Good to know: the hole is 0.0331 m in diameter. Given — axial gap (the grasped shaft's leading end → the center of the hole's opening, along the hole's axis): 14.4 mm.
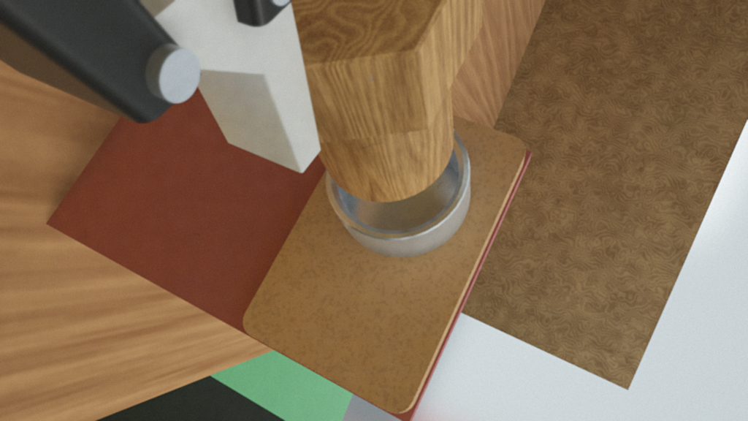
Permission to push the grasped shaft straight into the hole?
Yes. It's lined up and straight, so push it straight in.
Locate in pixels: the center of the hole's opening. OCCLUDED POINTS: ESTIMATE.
(395, 170)
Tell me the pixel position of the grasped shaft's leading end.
(387, 144)
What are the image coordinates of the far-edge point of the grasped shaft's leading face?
(373, 98)
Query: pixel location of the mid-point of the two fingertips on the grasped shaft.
(353, 51)
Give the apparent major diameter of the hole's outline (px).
124
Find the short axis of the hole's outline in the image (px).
111
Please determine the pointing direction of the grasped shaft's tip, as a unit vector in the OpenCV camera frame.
[0.17, 0.36, 0.92]
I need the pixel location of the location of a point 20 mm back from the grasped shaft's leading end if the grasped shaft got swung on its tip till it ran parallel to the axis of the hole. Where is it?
(373, 98)
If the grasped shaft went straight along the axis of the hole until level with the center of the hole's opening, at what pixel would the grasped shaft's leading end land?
(395, 170)
